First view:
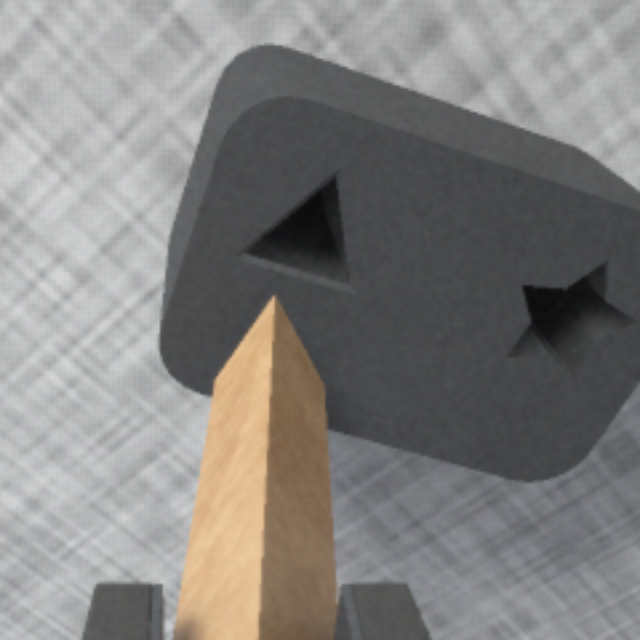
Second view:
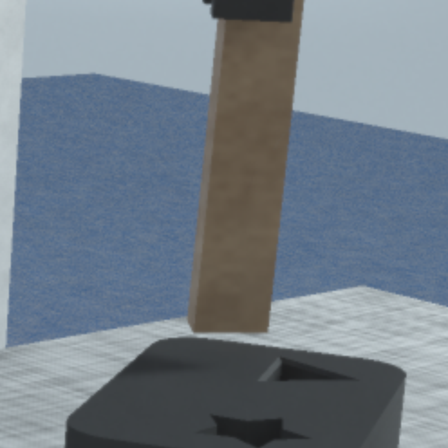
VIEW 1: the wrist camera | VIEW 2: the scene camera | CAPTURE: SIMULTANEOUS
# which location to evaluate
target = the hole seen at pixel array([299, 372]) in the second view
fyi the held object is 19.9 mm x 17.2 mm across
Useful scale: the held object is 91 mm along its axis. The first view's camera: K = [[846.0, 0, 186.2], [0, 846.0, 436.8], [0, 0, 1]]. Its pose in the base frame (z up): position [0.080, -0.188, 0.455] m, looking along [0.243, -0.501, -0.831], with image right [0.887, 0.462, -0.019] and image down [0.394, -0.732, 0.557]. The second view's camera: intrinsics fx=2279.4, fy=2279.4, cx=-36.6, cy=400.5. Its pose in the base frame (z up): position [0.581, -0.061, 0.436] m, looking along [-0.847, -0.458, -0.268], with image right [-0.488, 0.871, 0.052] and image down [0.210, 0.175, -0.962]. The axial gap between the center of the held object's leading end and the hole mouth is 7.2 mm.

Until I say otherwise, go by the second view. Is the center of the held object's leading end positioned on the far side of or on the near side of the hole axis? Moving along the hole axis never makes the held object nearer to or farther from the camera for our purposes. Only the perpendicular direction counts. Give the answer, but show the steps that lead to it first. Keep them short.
The second view: tip at (216, 328), hole at (299, 372)
The first view: tip at (271, 354), hole at (310, 241)
Let g be the gap along the axis, d the offset away from the second view's camera, and s the offset to the right in the second view
s ≈ -18.9 mm
In the second view it looks 7.9 mm out along the axis: 0.97 g + 0.25 d = 7.9
In the first view it looks -12.0 mm across the axis (right is positive): -0.9 d + 0.44 s = -12.0
Solving: g = 7.1 mm, d = 4.1 mm
Answer: Far side
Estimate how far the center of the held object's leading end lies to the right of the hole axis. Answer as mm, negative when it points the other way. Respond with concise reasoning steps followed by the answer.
Tip at (216, 328), hole at (299, 372)
Gap along the axis ≈ 7.2 mm
Pushed straight in, it lands at (213, 360)
Its miss has a component of 86.7 px left
Scale that way ≈ 4.58 px/mm
Offset = 86.7 / 4.58 = 18.9 mm
Answer: -18.9
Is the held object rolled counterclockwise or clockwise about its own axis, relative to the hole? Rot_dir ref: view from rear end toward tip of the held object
Counterclockwise
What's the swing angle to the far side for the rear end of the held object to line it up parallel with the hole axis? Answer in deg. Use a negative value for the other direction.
-5
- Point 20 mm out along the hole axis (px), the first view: (323, 288)
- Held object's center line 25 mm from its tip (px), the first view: (267, 426)
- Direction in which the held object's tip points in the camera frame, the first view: [0.11, -0.53, 0.84]
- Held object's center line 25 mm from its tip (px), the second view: (227, 216)
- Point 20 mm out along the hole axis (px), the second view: (307, 283)
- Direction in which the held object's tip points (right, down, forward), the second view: [-0.08, 0.98, 0.18]
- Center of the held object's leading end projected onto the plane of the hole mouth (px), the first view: (268, 335)
